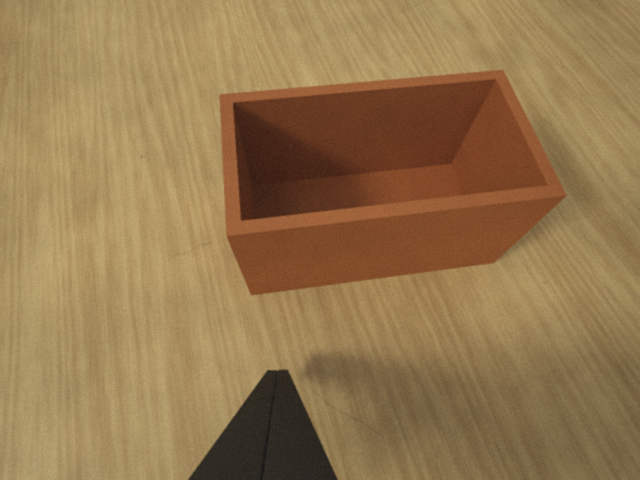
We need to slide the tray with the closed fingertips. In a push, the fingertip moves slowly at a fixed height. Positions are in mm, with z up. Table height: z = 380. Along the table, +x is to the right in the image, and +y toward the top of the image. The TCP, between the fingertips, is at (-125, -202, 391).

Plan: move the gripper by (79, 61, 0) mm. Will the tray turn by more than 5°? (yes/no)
yes
